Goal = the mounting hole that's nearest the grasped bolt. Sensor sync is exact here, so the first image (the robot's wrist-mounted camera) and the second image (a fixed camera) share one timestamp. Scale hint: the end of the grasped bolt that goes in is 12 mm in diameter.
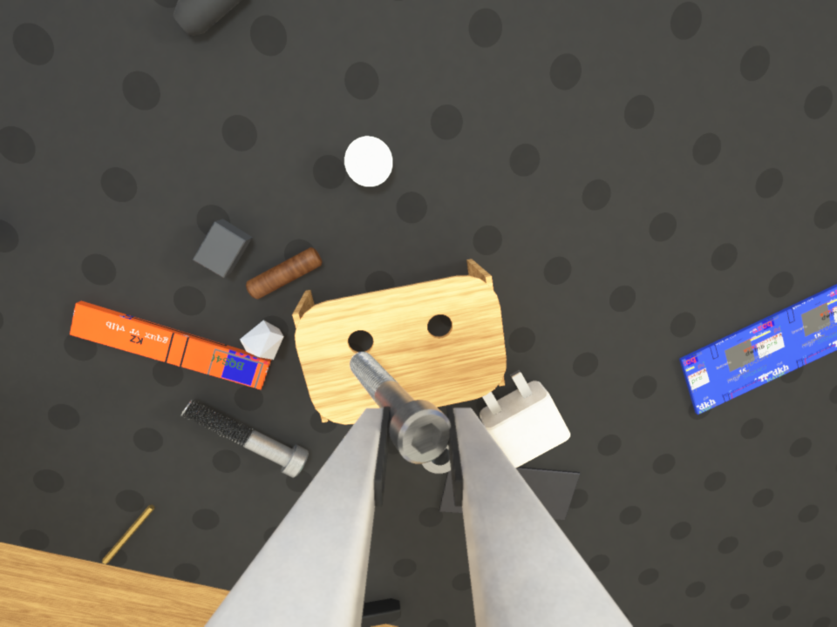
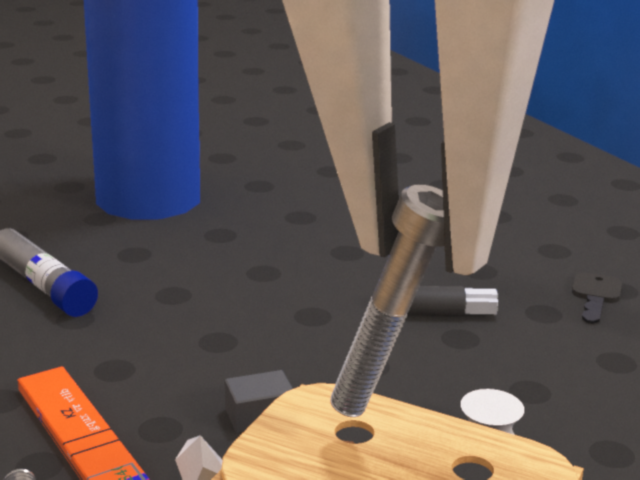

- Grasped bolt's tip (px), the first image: (361, 363)
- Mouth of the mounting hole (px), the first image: (360, 342)
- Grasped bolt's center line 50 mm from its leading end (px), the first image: (396, 403)
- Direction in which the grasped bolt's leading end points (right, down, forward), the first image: [-0.38, -0.20, 0.90]
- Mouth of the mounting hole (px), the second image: (354, 431)
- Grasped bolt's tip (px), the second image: (346, 405)
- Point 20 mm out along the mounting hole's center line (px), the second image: (356, 379)
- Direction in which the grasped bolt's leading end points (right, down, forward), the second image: [-0.30, 0.81, 0.51]
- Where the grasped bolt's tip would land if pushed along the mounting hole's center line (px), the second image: (345, 439)
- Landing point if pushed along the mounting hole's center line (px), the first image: (361, 352)
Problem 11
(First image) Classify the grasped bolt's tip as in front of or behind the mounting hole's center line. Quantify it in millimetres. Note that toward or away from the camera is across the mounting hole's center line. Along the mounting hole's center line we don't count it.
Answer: Behind, 5 mm
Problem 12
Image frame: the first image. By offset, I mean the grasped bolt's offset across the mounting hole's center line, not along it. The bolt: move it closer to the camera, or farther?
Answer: Closer
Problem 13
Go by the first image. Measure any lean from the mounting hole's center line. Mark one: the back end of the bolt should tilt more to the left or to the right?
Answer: left
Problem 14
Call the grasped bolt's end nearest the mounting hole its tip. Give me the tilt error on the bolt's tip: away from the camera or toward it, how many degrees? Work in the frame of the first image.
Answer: Away from the camera, 6°
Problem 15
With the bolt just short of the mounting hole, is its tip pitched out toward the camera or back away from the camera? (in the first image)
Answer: Back away from the camera
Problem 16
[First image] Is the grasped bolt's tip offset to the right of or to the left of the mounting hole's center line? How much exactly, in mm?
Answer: Right, 1 mm
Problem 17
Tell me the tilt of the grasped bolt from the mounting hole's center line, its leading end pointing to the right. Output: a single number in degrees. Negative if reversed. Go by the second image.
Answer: -16
